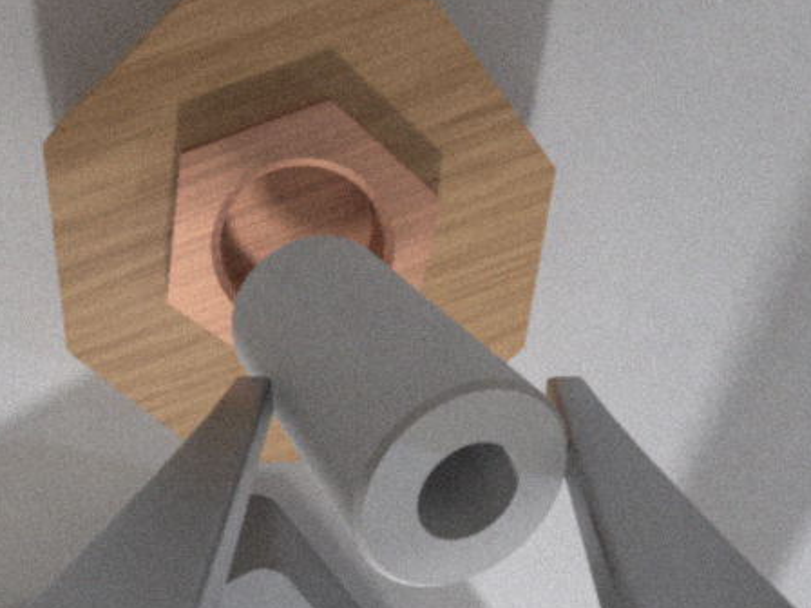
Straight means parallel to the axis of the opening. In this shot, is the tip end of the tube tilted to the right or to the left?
It's tilted to the left.

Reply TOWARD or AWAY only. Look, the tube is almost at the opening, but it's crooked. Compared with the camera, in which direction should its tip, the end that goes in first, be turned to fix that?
AWAY

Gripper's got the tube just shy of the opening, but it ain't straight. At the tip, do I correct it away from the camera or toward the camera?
Away

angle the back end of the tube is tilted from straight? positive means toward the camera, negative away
-3.2°

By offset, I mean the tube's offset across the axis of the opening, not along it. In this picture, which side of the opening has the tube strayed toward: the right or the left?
It has strayed toward the left.

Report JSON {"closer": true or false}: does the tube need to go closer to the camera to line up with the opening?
{"closer": true}
